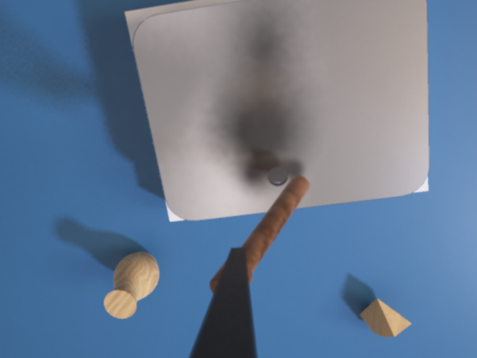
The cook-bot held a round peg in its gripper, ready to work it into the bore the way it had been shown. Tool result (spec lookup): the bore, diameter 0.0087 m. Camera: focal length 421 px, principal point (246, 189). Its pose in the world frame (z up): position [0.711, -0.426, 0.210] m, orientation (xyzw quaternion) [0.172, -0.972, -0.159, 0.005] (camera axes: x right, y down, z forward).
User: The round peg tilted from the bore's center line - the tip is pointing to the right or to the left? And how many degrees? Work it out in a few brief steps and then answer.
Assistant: Tip at (301, 182)
30 mm back along its center line: (269, 228)
If it were straight, that would be at (308, 208)
The difference has a component of 42.7 px to the left
At about 2.9 px/mm, that's 42.7 / 2.9 = 14.7 mm
Its back end leans asin(14.7 / 30) = 29° that way, so its tip points to the right
Final answer: 29° right
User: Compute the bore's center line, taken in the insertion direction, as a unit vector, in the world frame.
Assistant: [0.00, 0.00, -1.00]
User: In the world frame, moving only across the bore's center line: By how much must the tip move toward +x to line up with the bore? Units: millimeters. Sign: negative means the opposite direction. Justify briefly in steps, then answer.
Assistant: Move to the right ≈ -9.2 mm, along [-0.85, -0.52, 0.00]
Move away from the viewer ≈ -1.2 mm, along [-0.52, 0.85, 0.00]
x: -9.2 × -0.85 + -1.2 × -0.52 = 8.4 mm
Final answer: +8.4
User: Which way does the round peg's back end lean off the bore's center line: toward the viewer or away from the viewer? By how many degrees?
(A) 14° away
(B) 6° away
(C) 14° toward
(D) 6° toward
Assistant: A
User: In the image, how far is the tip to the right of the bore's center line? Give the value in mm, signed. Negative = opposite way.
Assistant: +9.2
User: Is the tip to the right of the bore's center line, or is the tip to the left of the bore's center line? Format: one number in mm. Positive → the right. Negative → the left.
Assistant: +9.2
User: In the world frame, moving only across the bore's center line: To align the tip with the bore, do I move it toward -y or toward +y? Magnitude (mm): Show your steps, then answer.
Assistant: Move to the right ≈ -9.2 mm, along [-0.85, -0.52, 0.00]
Move away from the viewer ≈ -1.2 mm, along [-0.52, 0.85, 0.00]
y: -9.2 × -0.52 + -1.2 × 0.85 = 3.8 mm
Final answer: 3.8 mm +y
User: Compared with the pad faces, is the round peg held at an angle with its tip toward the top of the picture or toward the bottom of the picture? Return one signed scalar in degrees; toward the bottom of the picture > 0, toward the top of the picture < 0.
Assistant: -18
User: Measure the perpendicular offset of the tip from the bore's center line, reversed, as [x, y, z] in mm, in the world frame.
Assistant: [8.4, 3.7, 0.0]
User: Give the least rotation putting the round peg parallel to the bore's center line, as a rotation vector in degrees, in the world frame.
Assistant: [27, -19, 0]
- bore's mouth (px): (277, 176)
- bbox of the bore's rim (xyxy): [267, 166, 287, 186]
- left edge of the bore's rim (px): (267, 178)
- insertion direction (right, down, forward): [0.04, -0.31, 0.95]
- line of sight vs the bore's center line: 16°
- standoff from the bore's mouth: 10.4 mm
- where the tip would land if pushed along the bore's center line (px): (299, 175)
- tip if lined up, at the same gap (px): (278, 183)
